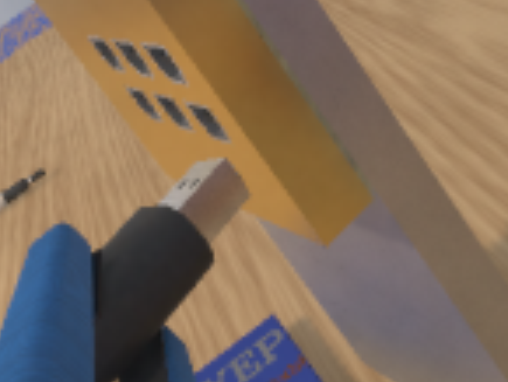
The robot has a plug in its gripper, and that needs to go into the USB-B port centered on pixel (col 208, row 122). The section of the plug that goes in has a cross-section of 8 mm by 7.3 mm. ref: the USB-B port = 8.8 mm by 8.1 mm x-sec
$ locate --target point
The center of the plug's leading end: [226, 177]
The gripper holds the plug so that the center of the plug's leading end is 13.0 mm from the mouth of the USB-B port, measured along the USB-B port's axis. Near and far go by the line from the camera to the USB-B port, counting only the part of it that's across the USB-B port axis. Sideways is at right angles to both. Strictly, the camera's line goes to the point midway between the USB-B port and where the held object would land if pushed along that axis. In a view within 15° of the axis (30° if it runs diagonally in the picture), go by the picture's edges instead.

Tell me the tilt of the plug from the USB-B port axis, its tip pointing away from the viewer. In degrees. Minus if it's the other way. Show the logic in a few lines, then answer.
If it were straight, the plug would be seen about 76° from end-on
It's seen about 63° from end-on
Its back end leans 76 - 63 = 13° toward the viewer, so its tip points away from the viewer
Answer: 13
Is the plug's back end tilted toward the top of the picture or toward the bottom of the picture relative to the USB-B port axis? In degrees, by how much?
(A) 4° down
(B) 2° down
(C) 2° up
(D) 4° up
A
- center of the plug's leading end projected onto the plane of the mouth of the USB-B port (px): [285, 120]
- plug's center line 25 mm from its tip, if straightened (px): [103, 295]
